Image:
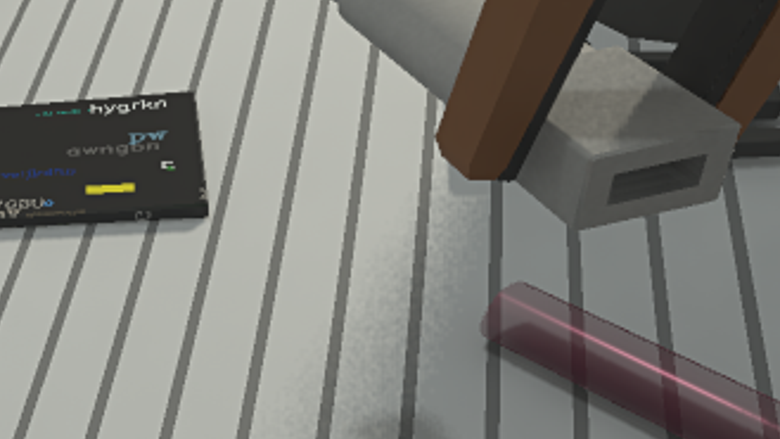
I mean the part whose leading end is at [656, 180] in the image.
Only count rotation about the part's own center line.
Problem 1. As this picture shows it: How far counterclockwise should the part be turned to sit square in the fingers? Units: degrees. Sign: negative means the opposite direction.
-16
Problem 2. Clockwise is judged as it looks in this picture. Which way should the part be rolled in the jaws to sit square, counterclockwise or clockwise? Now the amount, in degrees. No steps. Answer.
clockwise, 16°
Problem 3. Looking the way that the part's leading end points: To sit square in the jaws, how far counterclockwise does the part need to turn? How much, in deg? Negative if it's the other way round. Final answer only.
+16
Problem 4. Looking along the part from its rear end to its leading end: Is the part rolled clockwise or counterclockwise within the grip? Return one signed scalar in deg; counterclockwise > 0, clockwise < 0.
-16
